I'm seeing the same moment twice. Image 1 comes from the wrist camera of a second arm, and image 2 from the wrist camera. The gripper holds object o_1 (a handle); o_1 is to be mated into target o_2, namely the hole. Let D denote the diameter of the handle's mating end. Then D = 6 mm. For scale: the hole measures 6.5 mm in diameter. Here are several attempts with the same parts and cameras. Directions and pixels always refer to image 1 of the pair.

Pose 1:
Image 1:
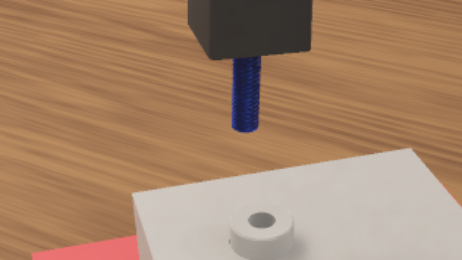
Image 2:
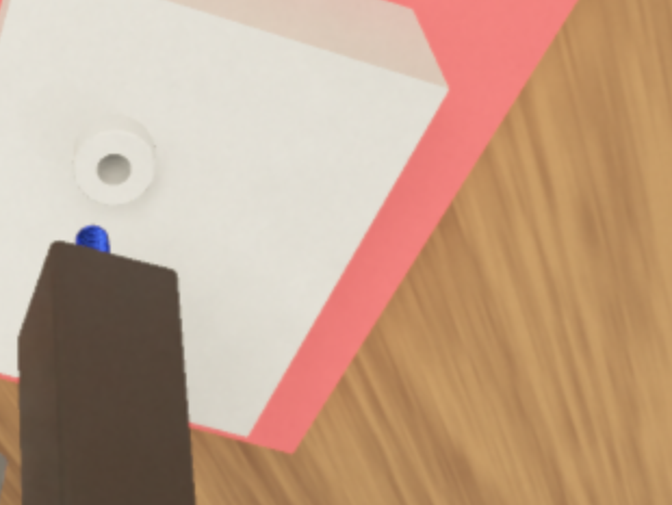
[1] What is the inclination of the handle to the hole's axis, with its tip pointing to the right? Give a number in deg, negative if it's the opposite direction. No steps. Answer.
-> -1.8

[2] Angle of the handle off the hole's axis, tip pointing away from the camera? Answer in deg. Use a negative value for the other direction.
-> -1.5

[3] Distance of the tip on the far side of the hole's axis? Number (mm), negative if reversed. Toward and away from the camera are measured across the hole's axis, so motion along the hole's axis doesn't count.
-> -1.2

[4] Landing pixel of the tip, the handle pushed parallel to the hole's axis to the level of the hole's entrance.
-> (245, 223)

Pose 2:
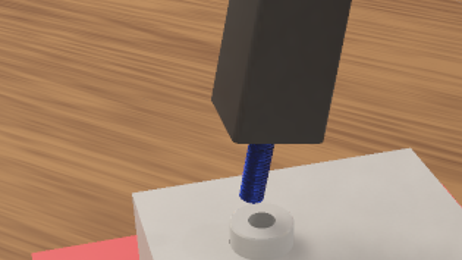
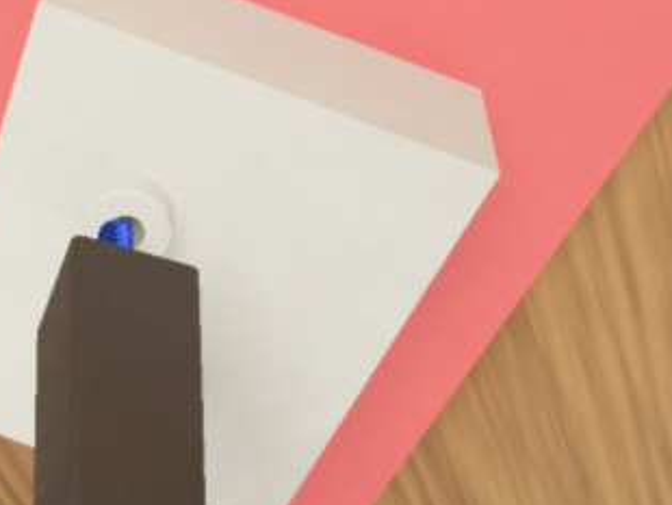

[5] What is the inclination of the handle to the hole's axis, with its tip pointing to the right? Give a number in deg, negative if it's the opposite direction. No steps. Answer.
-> -9.4

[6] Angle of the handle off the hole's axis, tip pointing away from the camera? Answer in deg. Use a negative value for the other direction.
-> -1.3

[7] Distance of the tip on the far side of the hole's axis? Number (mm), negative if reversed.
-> 1.5

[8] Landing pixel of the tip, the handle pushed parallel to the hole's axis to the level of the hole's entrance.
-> (251, 216)

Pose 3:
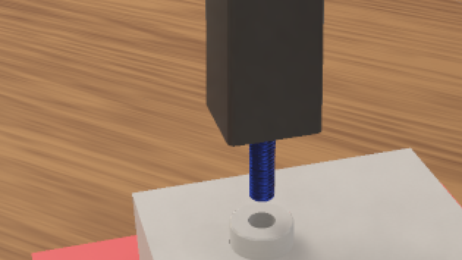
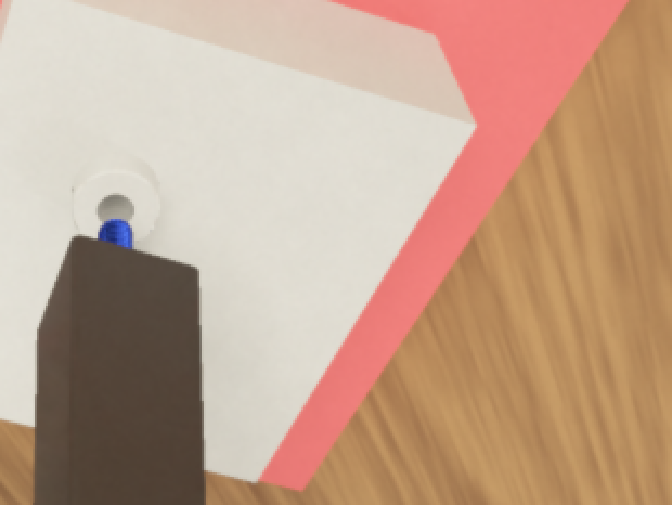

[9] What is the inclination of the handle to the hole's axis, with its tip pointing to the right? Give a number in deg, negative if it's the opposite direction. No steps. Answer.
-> 0.0

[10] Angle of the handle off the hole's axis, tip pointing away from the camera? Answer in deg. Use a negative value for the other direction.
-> 0.0

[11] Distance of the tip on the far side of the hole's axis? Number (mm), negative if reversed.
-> 0.0

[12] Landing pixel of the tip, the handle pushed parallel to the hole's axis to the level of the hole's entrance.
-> (261, 220)

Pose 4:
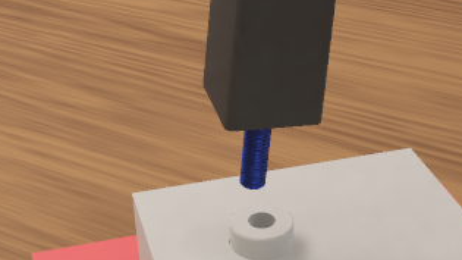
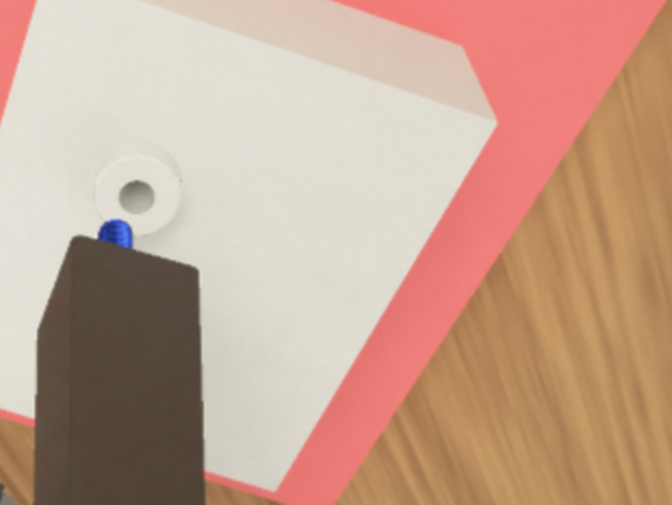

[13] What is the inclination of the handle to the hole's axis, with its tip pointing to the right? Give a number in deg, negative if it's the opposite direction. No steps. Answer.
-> -5.1

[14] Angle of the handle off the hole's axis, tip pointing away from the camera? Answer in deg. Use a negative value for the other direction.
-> 1.5

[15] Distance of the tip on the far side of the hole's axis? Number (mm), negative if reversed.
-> -2.2

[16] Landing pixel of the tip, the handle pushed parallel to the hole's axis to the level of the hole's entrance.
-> (252, 225)

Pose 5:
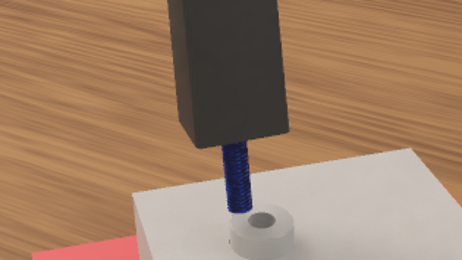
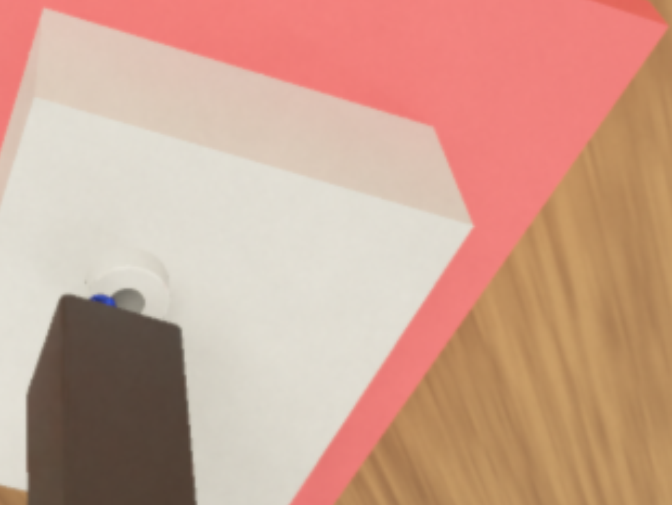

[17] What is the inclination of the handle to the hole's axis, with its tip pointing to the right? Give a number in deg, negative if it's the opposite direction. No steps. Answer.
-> 4.3

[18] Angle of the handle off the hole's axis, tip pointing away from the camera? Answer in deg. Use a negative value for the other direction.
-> -8.9

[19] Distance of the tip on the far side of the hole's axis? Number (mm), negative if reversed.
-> -1.2

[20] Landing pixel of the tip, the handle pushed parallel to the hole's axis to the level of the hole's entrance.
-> (240, 223)
